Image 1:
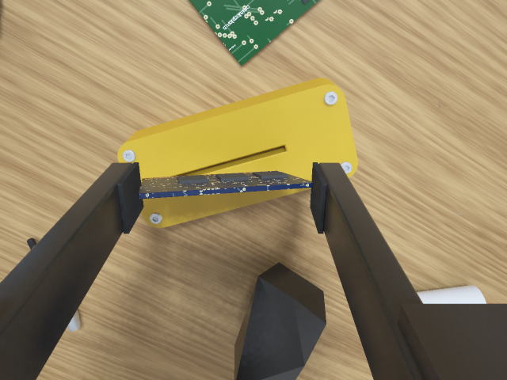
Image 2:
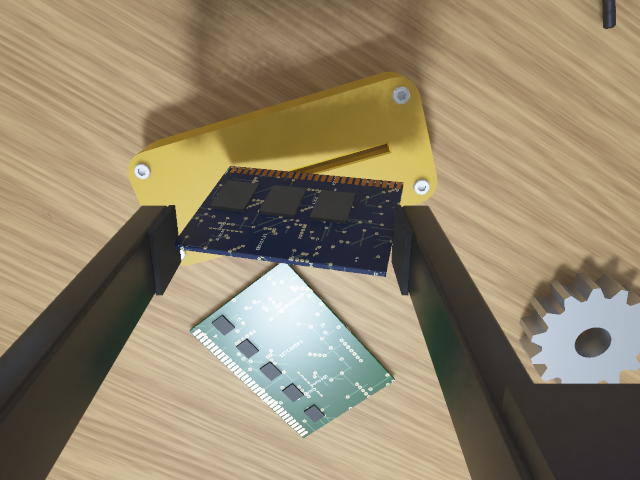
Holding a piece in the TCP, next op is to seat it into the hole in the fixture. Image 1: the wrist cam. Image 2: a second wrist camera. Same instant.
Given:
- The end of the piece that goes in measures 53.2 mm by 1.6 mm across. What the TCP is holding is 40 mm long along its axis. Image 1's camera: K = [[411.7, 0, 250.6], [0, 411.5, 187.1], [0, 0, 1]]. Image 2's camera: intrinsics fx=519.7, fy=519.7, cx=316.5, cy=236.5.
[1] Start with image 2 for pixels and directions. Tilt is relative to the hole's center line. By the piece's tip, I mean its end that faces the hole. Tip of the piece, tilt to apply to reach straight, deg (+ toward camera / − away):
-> -16°
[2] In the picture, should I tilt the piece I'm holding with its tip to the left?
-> Yes
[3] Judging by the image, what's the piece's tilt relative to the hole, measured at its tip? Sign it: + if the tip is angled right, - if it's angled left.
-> 13°
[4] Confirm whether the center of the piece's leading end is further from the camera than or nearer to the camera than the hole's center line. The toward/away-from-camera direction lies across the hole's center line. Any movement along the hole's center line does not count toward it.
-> nearer
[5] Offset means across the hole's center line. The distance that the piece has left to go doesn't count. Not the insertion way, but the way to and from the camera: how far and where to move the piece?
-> 1.2 mm farther from the camera
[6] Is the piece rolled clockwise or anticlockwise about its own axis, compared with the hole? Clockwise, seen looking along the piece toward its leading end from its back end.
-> clockwise
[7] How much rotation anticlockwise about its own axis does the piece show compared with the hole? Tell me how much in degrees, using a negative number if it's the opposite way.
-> -16
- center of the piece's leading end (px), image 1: (212, 176)
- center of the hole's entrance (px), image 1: (221, 166)
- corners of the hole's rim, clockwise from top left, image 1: (158, 180), (284, 145), (286, 151), (160, 186)
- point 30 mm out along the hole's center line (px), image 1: (215, 196)
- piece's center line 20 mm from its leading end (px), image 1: (220, 182)
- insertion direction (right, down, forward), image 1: [0.00, -0.39, 0.92]
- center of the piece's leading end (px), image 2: (314, 175)
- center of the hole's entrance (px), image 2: (304, 171)
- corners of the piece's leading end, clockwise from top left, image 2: (232, 165), (401, 181), (401, 186), (232, 170)
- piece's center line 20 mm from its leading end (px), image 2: (296, 213)
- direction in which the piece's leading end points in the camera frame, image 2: [0.23, -0.60, 0.77]
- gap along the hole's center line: 8.3 mm
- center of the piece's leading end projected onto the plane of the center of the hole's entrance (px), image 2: (314, 168)
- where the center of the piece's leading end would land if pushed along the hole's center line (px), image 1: (214, 168)
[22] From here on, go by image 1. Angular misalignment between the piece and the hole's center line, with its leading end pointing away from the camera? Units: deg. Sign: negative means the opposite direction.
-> 18
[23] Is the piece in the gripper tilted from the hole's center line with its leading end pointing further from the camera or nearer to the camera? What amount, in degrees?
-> 18 deg further
